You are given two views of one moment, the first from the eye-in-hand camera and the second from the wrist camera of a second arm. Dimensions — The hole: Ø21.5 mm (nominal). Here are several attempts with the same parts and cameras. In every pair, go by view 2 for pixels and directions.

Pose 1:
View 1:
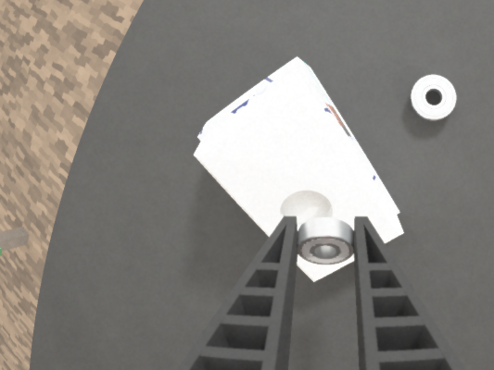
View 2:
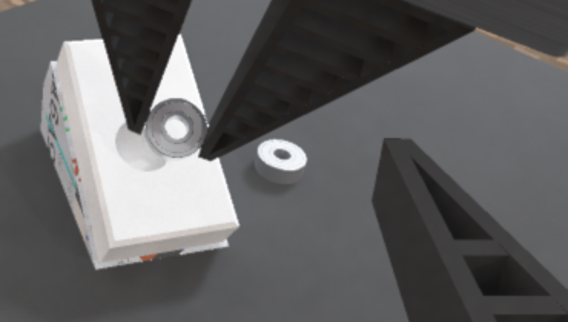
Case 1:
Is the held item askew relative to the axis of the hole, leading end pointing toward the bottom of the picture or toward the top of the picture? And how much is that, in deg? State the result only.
up, 16.7°
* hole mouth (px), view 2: (144, 143)
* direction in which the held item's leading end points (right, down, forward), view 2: [-0.07, 0.26, 0.96]

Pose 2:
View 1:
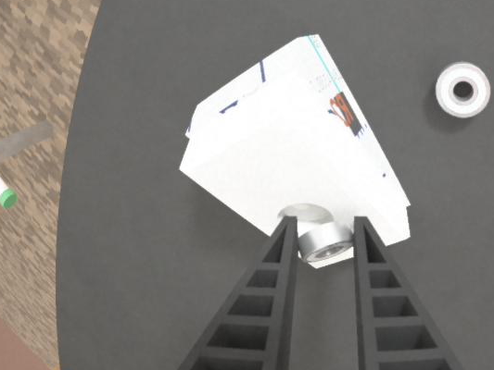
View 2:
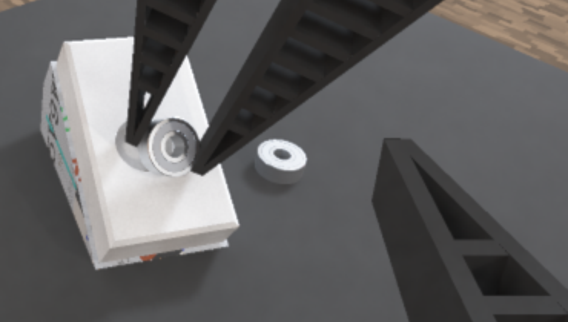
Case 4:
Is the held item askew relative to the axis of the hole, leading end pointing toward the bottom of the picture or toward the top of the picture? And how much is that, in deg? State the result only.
up, 22.2°
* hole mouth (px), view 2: (144, 143)
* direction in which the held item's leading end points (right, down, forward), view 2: [-0.46, 0.10, 0.88]
